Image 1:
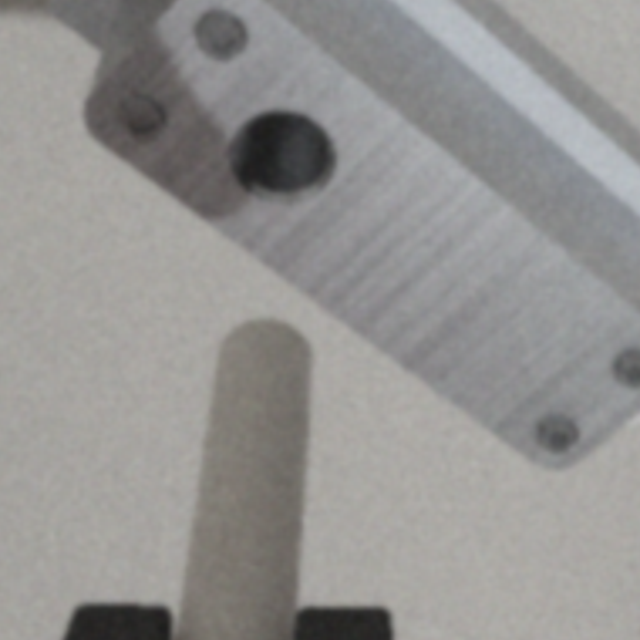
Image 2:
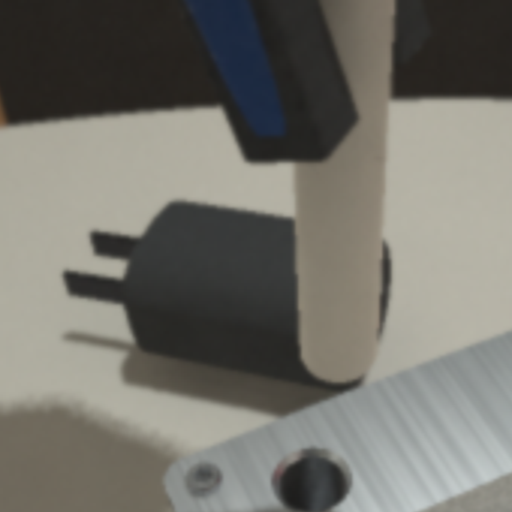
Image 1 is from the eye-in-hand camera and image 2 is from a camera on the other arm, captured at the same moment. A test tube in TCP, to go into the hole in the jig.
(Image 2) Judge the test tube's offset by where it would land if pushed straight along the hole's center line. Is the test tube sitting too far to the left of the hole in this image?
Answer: No
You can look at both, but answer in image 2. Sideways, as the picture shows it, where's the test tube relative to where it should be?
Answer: Too far right
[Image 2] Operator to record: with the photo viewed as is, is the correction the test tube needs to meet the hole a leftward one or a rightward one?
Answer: Leftward
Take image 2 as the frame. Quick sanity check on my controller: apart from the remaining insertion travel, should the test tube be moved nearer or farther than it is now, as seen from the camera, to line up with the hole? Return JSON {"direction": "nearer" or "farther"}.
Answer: {"direction": "farther"}
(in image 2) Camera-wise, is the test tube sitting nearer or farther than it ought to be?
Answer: nearer
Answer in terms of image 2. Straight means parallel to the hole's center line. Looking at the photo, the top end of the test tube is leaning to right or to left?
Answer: right
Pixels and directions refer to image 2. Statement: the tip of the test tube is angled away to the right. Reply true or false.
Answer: false
